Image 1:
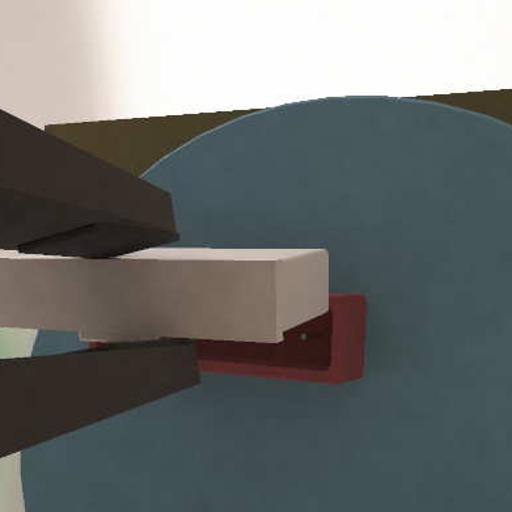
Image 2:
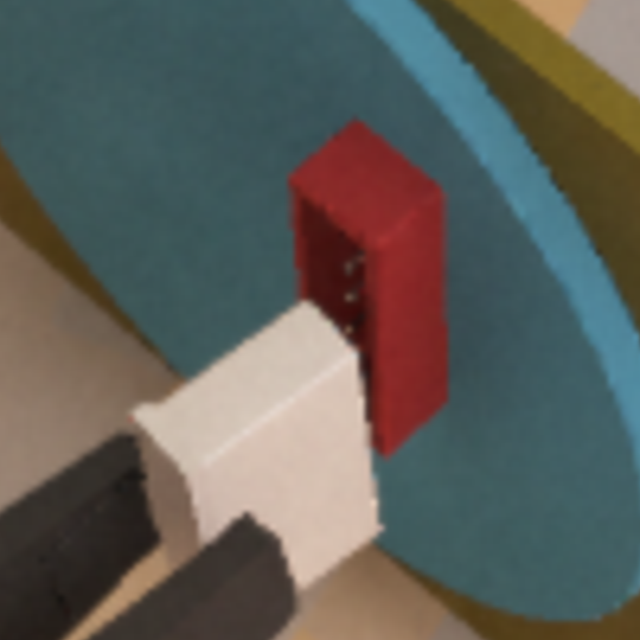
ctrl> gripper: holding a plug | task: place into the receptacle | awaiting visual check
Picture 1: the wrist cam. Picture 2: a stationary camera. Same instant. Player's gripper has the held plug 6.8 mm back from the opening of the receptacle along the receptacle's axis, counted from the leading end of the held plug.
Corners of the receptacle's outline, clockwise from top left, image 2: (299, 193), (364, 248), (374, 444), (314, 393)
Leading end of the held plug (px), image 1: (195, 278)
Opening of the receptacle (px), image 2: (338, 324)
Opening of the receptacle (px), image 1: (205, 330)
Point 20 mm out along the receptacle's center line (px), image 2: (199, 447)
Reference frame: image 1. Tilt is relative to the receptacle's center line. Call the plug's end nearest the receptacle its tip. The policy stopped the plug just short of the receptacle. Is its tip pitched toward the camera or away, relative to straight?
Its tip is pitched away from the camera.
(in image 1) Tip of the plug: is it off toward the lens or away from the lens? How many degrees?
Away from the lens, 2°
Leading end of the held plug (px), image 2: (345, 419)
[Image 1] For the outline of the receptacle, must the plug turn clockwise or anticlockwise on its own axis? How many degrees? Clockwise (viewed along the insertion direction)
Clockwise, 1°
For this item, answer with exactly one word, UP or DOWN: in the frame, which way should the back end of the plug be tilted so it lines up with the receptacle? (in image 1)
UP
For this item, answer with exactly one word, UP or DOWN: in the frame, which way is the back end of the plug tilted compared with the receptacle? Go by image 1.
DOWN
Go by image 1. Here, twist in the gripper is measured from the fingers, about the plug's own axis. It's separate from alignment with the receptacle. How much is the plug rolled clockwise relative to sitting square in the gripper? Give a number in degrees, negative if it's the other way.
12
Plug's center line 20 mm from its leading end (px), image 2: (190, 531)
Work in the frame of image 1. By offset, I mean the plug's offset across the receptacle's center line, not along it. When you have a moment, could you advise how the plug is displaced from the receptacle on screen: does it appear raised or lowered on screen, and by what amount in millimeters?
Raised, 8 mm
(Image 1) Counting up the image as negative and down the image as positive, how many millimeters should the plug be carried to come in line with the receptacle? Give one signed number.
+8 mm
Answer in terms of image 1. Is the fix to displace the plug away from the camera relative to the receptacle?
Yes
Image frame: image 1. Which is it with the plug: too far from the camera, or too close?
Too close to the camera, 2 mm.
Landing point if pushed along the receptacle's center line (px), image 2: (391, 377)
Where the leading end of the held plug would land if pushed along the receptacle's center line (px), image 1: (217, 279)
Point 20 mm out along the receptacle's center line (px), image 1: (133, 335)
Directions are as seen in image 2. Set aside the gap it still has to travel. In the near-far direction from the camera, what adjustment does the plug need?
Move it farther from the camera.
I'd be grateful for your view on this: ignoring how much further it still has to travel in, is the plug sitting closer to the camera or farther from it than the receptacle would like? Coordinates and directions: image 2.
closer
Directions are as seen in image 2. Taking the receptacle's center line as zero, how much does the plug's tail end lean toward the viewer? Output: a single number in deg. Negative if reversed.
-5
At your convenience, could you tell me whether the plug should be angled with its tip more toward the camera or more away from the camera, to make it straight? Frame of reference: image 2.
Away
